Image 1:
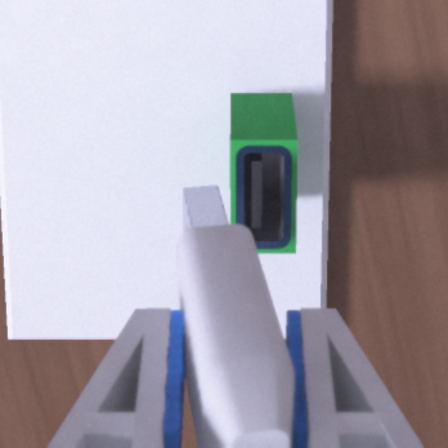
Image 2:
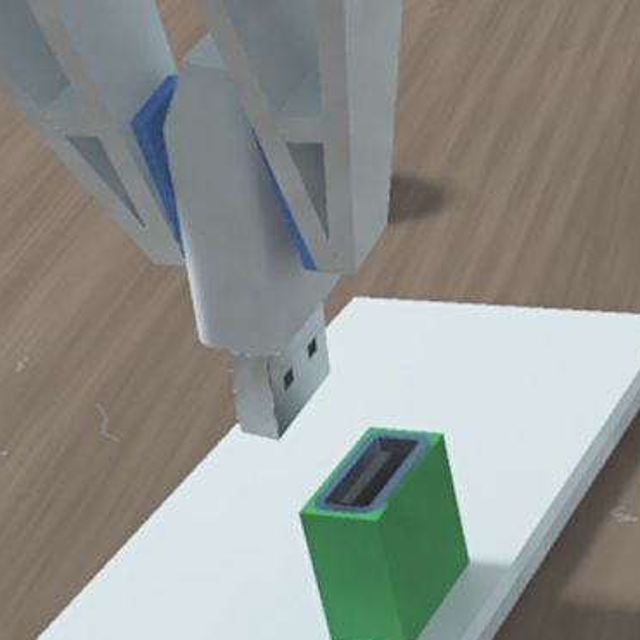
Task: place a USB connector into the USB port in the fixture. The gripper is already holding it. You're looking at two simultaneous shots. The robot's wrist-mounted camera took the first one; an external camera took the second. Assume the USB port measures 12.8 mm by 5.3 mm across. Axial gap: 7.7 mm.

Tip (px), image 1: [200, 226]
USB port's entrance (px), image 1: [263, 197]
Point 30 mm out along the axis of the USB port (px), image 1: [269, 323]
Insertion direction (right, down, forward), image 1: [0.00, -0.25, 0.97]
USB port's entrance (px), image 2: [372, 471]
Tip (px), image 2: [286, 402]
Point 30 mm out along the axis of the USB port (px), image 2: [312, 209]
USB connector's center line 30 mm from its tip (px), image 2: [250, 152]
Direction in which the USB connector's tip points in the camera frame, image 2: [0.01, 0.78, 0.62]
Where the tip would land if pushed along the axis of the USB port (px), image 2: [302, 465]
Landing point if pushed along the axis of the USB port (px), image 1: [202, 198]
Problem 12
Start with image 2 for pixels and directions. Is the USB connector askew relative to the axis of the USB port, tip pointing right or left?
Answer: Left
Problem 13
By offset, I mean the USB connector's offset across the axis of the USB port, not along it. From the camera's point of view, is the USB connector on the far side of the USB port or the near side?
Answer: The far side
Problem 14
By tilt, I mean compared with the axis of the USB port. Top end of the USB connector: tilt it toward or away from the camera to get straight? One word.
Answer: away
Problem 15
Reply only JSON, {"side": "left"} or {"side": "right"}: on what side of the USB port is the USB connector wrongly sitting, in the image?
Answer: {"side": "left"}
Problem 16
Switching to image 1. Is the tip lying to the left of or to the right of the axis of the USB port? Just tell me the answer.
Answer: Left
